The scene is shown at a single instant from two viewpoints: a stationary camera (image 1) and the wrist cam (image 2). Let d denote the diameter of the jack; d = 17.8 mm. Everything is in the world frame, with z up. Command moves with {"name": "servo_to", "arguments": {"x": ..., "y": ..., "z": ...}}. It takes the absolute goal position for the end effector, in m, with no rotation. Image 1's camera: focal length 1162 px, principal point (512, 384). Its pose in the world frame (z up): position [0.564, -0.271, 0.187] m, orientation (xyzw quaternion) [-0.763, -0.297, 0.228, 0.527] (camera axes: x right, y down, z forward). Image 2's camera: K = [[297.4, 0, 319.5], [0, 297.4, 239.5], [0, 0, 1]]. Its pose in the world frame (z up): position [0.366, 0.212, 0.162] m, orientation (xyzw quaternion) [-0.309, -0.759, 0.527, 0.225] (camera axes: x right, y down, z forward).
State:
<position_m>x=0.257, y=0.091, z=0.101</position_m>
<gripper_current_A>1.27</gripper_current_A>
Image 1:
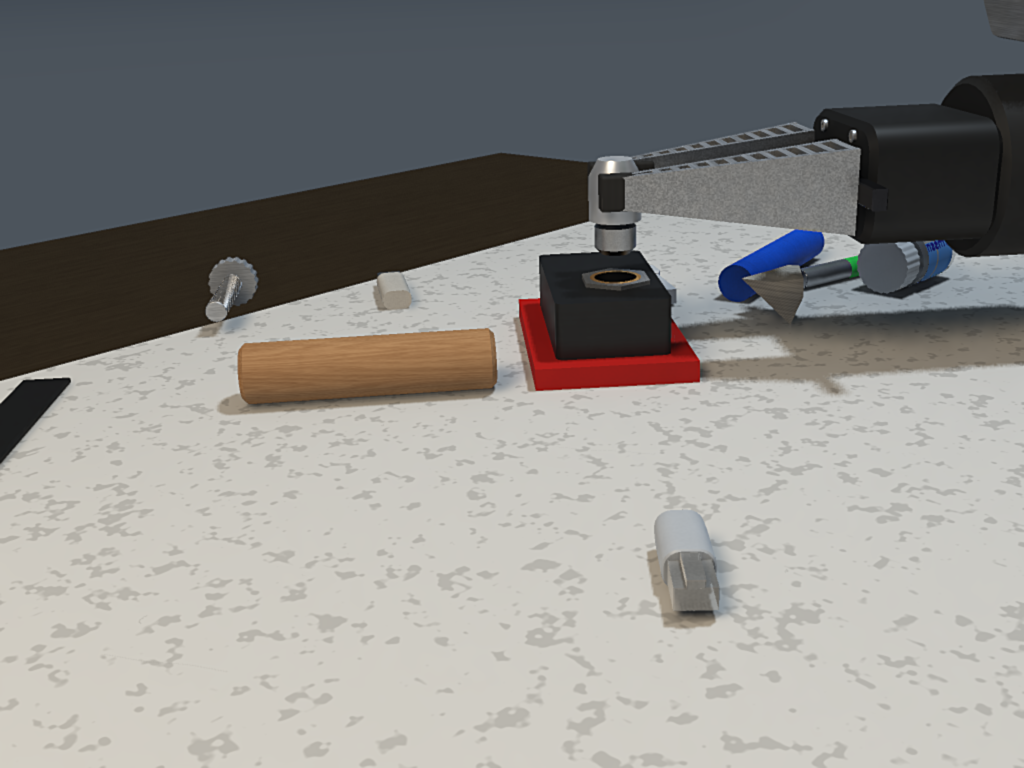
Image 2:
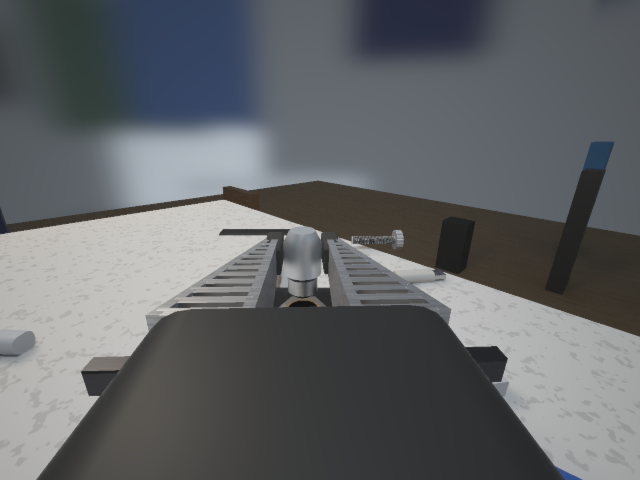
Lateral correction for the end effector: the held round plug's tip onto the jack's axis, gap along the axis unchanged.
{"name": "servo_to", "arguments": {"x": 0.257, "y": 0.091, "z": 0.101}}
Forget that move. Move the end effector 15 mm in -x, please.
{"name": "servo_to", "arguments": {"x": 0.242, "y": 0.091, "z": 0.101}}
